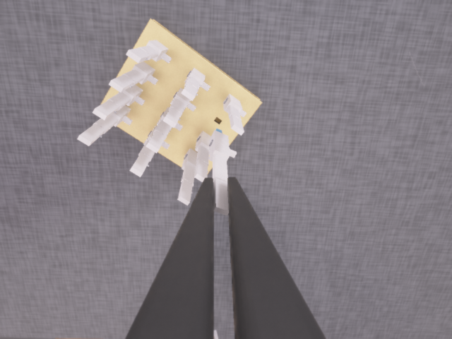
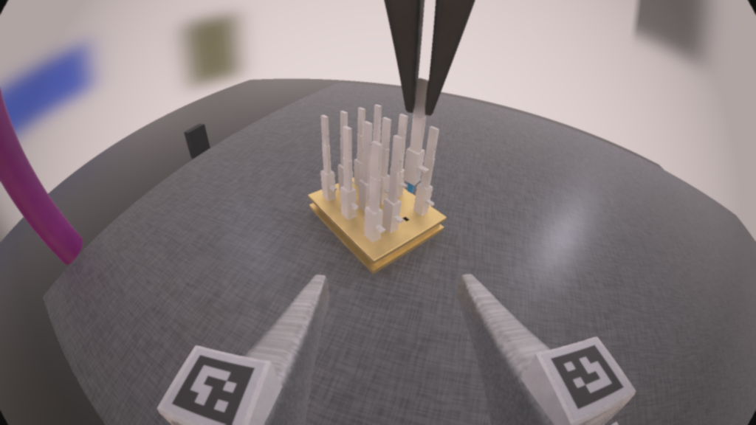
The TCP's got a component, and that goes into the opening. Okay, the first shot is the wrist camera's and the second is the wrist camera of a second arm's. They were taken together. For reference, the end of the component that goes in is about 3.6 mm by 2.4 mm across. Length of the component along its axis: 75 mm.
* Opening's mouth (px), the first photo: (218, 120)
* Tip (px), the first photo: (218, 130)
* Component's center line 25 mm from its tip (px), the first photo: (219, 151)
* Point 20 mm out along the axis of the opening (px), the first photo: (218, 129)
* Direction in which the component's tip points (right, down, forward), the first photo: [-0.04, -0.52, 0.85]
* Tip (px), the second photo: (410, 191)
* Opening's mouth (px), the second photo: (405, 219)
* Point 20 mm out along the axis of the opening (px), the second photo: (409, 195)
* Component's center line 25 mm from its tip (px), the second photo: (414, 160)
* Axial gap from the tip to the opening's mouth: 23.5 mm
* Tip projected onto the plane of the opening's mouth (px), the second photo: (406, 219)
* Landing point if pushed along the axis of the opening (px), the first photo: (218, 120)
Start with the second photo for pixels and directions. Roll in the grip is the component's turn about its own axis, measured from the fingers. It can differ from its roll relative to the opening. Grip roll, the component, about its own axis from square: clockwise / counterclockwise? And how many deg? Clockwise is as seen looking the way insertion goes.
Can't tell exactly from this view: probably between 65° clockwise and 21° clockwise. I'd look again from closer, or from another side.
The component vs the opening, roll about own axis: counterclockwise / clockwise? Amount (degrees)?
Unclear from this view: probably between 6° counterclockwise and 49° counterclockwise. A closer look or another angle would help.
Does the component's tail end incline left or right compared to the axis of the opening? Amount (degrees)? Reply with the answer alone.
0°
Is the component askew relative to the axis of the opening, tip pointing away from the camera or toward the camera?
Away
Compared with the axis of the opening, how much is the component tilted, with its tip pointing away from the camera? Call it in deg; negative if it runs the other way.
+9
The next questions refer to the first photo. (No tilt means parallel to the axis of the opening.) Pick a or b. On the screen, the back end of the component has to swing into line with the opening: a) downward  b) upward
b
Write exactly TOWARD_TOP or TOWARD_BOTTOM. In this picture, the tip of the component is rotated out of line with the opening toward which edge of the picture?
TOWARD_TOP
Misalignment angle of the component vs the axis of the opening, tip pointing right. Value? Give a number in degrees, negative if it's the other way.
0
